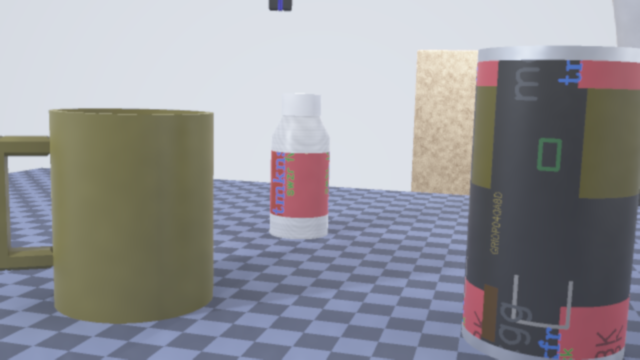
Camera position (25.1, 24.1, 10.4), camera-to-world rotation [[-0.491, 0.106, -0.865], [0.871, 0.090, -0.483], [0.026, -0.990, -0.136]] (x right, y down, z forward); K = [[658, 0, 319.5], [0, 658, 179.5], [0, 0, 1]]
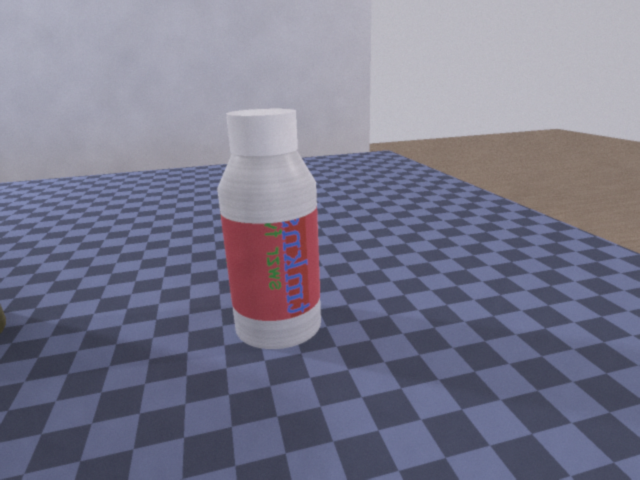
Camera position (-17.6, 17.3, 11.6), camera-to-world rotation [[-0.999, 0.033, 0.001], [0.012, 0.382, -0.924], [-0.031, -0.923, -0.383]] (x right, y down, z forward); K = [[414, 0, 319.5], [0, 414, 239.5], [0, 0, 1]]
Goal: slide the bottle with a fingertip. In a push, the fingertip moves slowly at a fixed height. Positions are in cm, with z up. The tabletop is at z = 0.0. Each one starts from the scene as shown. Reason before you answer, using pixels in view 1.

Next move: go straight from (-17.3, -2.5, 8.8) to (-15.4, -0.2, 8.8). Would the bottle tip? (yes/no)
Center of mass: (300, 172)
Path: (287, 109) to (301, 111)
The push is 8.8 cm up, and the edge of the base is 2.1 cm past the center of mass.
Tipping takes table friction over about 0.2, and most tables have more.
Answer: yes

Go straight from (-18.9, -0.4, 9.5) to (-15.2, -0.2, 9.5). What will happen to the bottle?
Center of mass: (300, 172)
Path: (323, 101) to (300, 101)
The push is 9.5 cm up, and the edge of the base is 2.1 cm past the center of mass.
Tipping takes table friction over about 0.2, and most tables have more.
Answer: It starts to tip over.
